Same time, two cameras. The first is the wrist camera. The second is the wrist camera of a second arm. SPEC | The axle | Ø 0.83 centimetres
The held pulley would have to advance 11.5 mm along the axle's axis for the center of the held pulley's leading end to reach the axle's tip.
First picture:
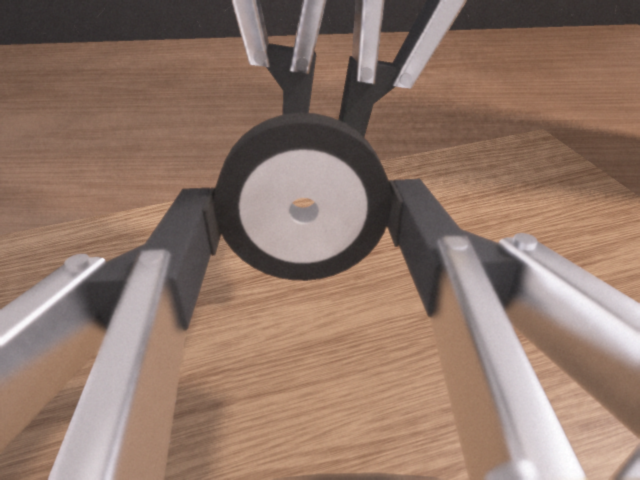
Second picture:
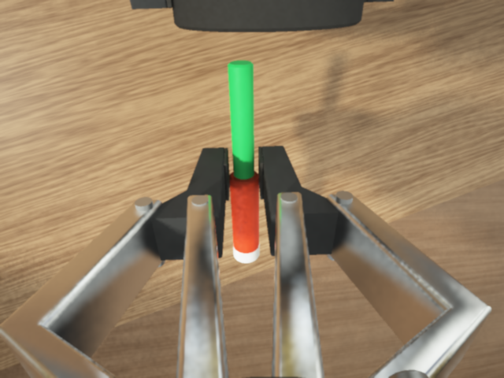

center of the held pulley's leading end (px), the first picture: (303, 195)
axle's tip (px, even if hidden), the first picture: (323, 194)
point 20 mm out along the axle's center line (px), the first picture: (327, 220)
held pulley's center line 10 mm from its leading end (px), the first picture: (303, 210)
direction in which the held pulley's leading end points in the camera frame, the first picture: [-0.06, -0.54, 0.84]
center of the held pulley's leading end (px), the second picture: (266, 23)
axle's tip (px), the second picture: (240, 62)
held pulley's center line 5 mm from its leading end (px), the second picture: (266, 3)
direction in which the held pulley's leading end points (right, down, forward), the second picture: [0.02, 0.85, 0.52]
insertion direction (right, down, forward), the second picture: [0.01, 0.83, 0.56]
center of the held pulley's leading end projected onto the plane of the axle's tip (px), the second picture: (266, 64)
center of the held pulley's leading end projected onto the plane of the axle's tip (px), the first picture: (302, 181)
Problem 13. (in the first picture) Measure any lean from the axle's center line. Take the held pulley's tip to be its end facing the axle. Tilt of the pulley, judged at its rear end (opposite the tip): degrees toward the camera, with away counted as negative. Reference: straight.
-2°
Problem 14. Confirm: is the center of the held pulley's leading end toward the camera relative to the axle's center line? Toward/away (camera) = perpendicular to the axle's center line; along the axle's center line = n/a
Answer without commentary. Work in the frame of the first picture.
yes
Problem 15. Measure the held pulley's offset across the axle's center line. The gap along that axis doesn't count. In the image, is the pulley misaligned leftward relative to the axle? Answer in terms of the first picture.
Yes
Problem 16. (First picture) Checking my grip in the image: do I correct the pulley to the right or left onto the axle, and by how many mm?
Right, 6.8 mm
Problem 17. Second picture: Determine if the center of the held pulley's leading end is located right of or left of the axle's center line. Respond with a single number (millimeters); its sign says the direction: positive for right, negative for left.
8.1
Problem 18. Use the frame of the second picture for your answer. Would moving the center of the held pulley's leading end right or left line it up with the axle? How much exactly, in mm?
left, 8.1 mm
